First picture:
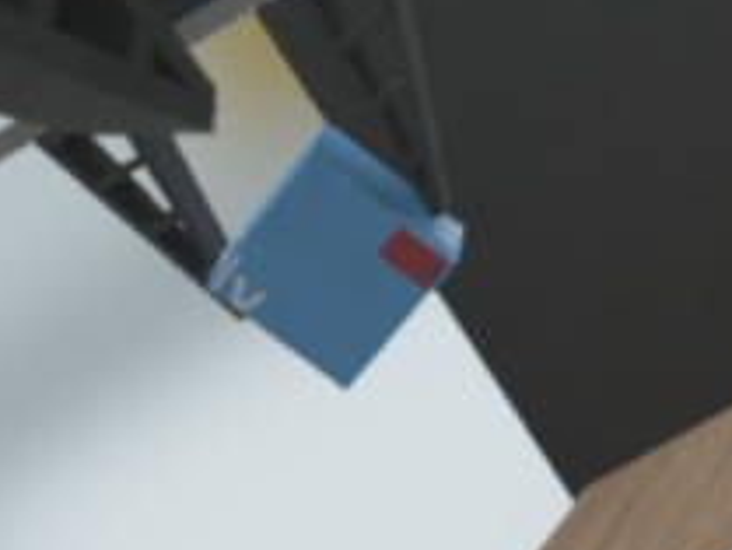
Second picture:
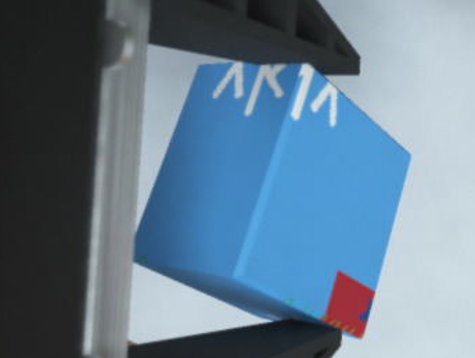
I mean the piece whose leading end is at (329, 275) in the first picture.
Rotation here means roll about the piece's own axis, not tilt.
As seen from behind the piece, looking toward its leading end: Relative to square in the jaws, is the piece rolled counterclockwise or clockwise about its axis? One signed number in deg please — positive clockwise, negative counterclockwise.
22.1
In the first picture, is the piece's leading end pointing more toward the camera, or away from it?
Toward
